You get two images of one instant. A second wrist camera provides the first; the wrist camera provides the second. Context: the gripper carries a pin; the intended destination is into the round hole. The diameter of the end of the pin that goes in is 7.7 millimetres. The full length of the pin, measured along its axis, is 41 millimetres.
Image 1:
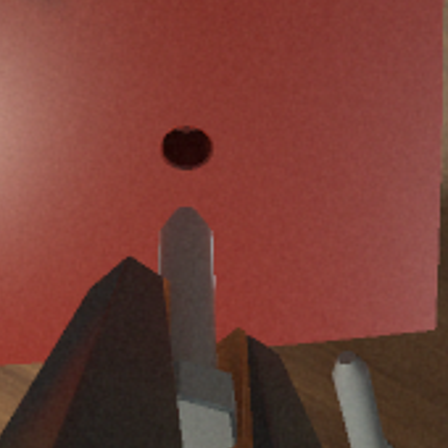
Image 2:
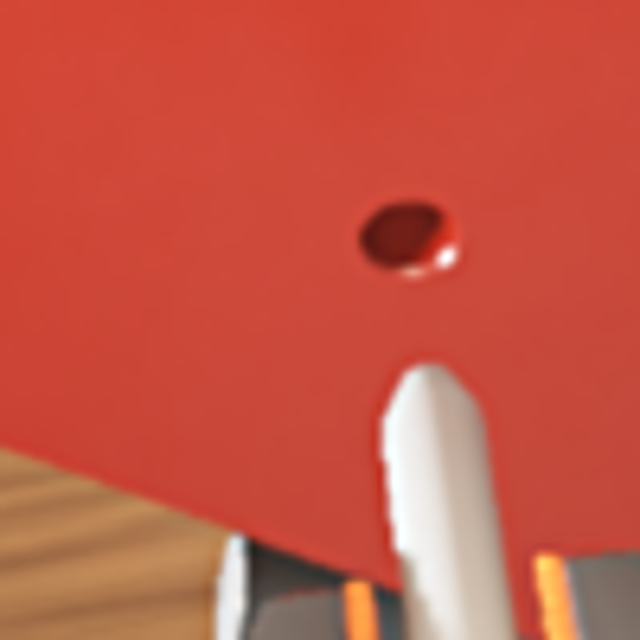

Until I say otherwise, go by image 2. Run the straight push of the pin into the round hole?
Yes. It's lined up and straight, so push it straight in.
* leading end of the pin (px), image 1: [185, 216]
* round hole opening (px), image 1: [186, 148]
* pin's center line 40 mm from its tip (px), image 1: [186, 425]
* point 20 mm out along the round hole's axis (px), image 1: [186, 227]
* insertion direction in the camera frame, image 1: [0.00, -0.53, 0.85]
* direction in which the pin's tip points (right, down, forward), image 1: [0.00, -0.53, 0.85]
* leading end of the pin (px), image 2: [429, 382]
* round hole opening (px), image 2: [409, 238]
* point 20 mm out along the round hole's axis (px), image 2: [431, 404]
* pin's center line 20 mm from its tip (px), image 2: [455, 580]
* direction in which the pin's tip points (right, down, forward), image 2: [-0.10, -0.83, 0.55]
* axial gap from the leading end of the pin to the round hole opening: 17.6 mm
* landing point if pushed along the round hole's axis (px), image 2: [410, 238]
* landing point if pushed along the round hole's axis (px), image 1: [185, 147]
